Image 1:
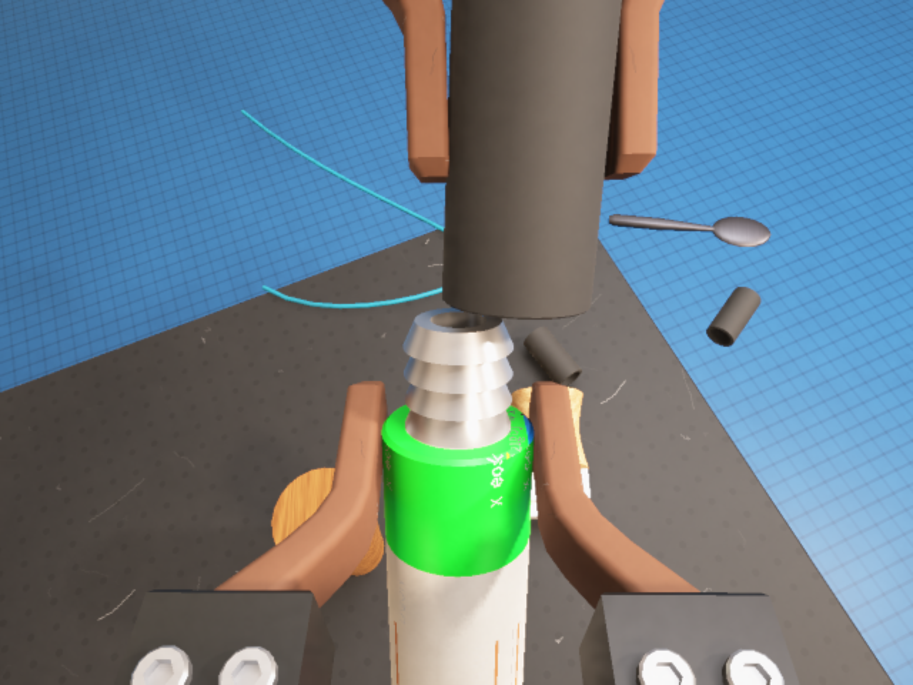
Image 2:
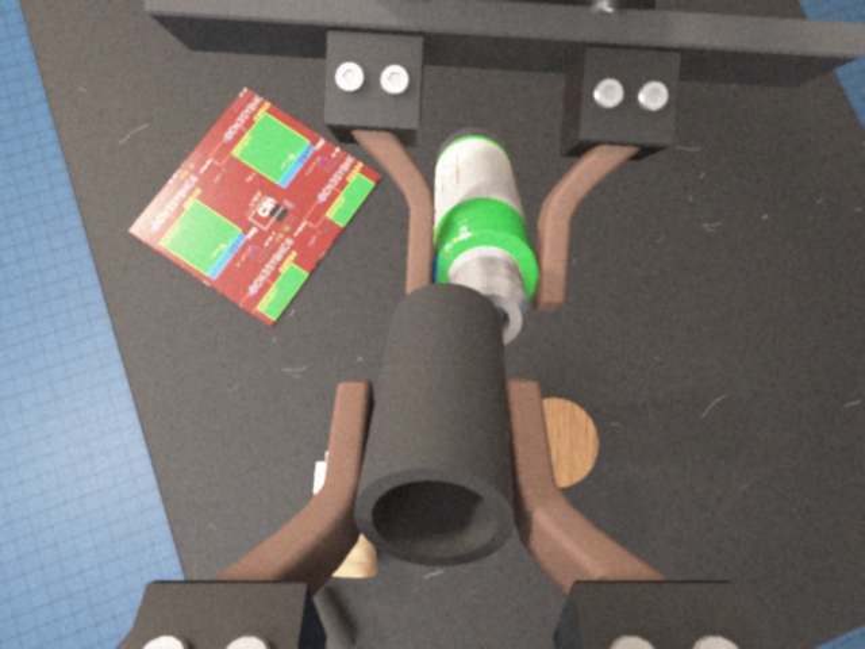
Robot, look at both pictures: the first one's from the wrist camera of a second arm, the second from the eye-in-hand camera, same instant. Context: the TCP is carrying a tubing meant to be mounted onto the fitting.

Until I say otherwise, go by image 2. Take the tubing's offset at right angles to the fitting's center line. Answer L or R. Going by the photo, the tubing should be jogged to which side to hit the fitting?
R
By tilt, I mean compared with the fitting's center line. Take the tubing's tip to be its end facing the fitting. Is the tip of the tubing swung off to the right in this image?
Yes.
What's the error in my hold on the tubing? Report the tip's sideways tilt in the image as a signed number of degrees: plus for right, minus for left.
2°
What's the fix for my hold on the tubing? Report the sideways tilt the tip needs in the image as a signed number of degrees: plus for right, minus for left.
-2°
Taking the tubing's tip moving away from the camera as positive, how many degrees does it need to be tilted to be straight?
3°
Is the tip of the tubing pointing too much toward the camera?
Yes
